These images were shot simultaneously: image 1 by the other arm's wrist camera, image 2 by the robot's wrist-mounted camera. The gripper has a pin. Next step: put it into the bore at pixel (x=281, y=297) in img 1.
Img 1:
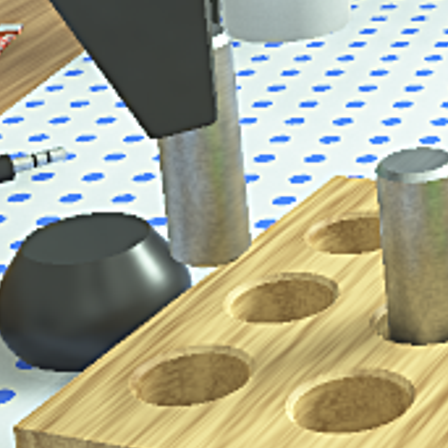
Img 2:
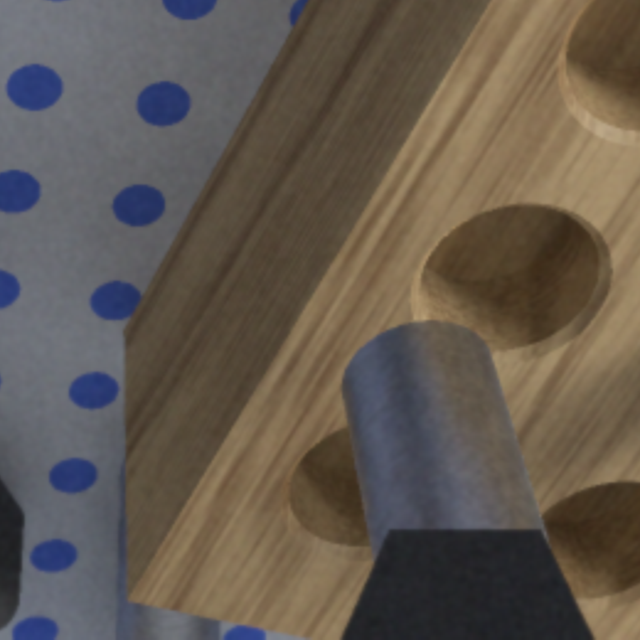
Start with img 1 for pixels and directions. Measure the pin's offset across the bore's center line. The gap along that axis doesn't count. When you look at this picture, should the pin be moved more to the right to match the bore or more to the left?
right
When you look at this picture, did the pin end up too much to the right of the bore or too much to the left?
left
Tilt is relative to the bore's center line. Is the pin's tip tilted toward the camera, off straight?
No.
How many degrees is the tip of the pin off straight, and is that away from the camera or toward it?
2.1°, away from the camera
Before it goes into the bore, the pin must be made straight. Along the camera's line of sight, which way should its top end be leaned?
Away from the camera
